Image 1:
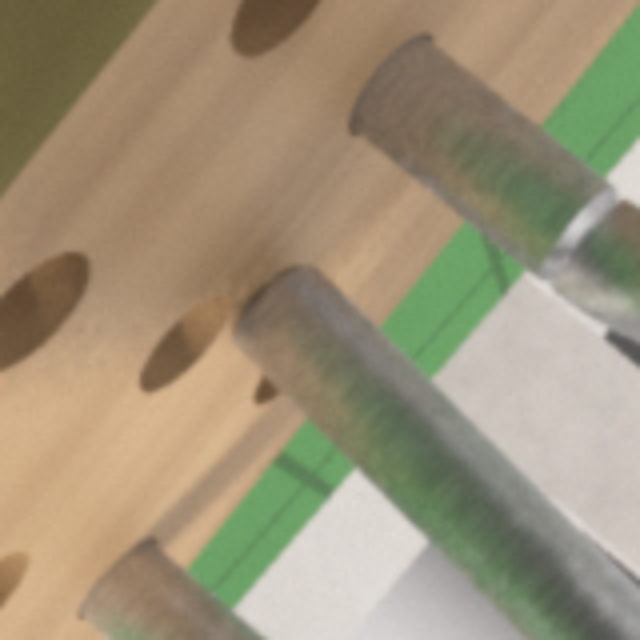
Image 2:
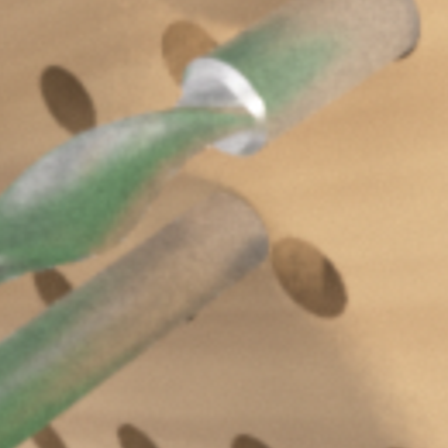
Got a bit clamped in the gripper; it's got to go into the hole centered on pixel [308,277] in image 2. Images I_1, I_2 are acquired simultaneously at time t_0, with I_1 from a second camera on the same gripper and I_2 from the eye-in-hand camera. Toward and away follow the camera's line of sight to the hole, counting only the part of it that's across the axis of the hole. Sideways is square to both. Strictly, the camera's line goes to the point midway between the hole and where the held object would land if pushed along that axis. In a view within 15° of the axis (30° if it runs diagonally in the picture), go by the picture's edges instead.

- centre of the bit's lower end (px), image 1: x=268, y=298
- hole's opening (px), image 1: x=186, y=343
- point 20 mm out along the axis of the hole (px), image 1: x=441, y=556
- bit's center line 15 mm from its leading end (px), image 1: x=435, y=465
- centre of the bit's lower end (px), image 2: x=239, y=226
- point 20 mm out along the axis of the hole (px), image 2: x=129, y=408
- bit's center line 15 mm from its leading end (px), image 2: x=117, y=314
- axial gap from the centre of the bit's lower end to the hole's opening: 0.4 mm
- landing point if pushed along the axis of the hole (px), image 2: x=242, y=224
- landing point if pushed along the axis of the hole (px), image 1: x=263, y=293

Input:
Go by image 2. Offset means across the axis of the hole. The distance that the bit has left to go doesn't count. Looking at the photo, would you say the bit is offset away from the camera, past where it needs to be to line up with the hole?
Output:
Yes

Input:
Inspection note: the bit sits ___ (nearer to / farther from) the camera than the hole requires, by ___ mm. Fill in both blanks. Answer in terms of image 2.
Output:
Farther from, 2.6 mm

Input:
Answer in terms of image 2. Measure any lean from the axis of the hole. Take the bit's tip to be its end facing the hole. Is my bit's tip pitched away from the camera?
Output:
Yes.

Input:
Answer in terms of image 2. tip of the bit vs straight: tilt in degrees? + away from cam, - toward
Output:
+6°

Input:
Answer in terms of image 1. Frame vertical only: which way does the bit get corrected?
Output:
Toward the bottom

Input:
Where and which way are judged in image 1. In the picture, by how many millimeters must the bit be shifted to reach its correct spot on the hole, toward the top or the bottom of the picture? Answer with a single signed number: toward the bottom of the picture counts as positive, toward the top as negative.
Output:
+5.3 mm
